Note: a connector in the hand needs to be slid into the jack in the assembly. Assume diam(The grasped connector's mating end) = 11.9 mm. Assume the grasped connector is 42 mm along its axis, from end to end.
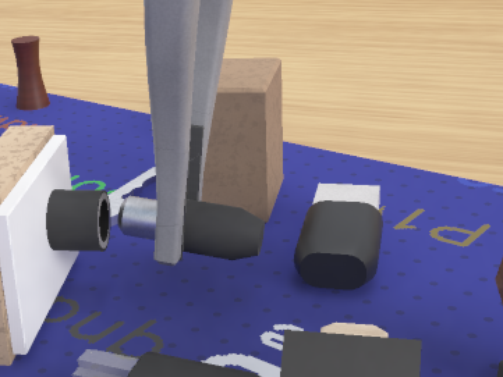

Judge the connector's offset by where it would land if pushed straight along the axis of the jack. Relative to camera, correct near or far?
Near

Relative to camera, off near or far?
Far

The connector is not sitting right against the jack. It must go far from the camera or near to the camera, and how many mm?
Near to the camera, by 6.3 mm.

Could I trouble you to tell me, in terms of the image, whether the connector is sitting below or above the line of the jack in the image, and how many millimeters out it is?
Above, 1.9 mm

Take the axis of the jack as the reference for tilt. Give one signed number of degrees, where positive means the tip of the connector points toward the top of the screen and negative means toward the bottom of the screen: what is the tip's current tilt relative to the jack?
9

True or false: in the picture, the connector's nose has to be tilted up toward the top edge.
False

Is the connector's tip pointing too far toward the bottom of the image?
No
